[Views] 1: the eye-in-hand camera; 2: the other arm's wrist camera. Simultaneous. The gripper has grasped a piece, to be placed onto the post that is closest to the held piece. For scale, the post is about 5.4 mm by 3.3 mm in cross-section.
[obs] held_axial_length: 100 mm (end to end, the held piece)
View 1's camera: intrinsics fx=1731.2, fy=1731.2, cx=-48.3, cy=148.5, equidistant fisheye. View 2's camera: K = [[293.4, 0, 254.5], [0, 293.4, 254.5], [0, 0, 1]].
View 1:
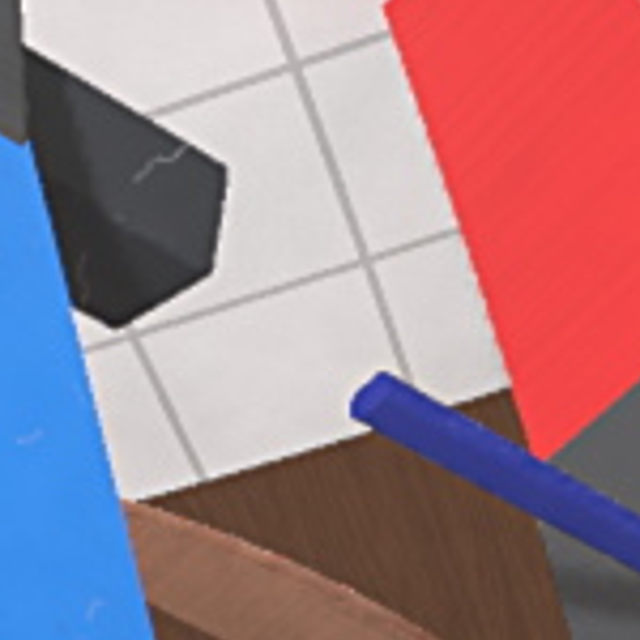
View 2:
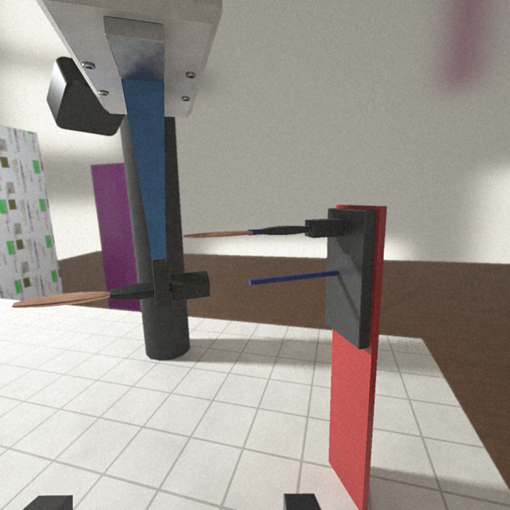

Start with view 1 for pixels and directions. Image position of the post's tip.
[369, 395]
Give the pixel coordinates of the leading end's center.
[173, 250]
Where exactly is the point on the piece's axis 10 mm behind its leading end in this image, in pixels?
[72, 193]
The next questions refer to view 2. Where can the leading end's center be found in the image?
[208, 283]
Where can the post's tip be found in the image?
[249, 282]
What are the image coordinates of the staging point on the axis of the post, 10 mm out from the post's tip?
[234, 284]
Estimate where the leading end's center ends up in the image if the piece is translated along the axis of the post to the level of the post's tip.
[248, 279]
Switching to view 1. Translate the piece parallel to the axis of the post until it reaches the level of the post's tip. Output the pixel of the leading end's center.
[399, 379]
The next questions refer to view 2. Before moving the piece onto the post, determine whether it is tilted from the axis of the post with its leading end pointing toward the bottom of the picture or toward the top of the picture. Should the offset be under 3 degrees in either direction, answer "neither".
neither
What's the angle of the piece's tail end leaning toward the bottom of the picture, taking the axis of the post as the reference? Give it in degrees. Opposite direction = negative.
0
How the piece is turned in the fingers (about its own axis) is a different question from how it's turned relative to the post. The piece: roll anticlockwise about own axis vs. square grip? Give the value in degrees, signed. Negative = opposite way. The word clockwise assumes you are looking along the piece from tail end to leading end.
-21
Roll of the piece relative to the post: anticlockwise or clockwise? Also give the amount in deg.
21 degrees clockwise
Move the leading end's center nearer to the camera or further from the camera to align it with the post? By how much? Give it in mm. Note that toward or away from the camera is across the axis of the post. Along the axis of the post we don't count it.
3 mm nearer
